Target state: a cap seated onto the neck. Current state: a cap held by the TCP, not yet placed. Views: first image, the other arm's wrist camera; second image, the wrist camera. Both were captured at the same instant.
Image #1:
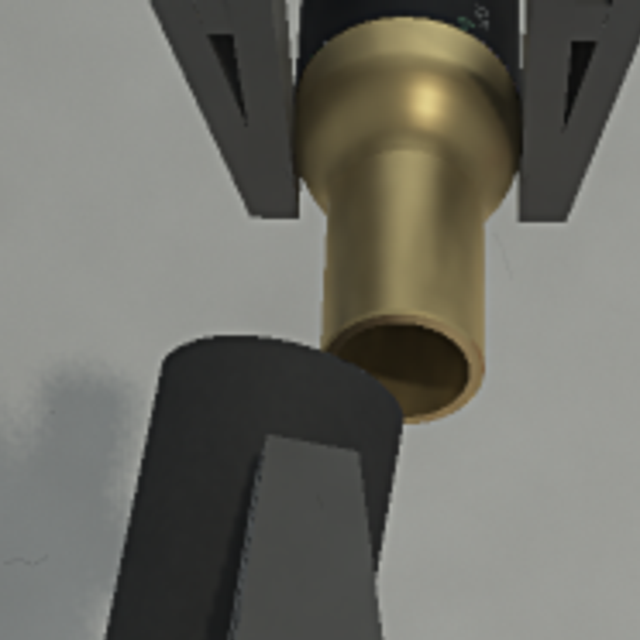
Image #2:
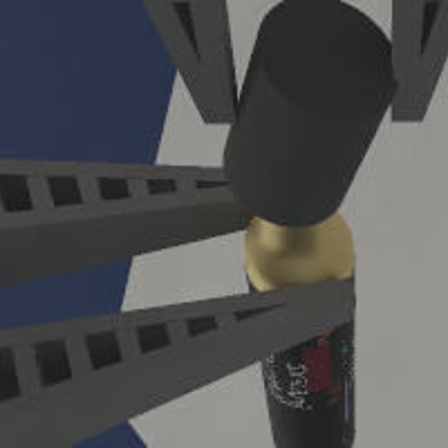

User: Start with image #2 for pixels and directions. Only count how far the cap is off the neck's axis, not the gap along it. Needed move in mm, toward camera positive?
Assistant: -8.2 mm
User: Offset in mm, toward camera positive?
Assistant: 8.2 mm
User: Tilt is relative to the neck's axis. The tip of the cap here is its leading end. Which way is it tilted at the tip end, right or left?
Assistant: left
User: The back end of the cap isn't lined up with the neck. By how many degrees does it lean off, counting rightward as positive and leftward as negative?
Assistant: +16°
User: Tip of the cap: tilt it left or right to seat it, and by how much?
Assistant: Right by 16°
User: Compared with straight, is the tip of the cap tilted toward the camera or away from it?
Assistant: The tip is tilted 6° away from the camera.
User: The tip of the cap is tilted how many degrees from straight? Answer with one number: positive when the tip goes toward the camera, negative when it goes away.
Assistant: -6°
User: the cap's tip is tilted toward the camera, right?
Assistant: no
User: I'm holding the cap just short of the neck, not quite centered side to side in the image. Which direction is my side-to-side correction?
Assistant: Rightward.
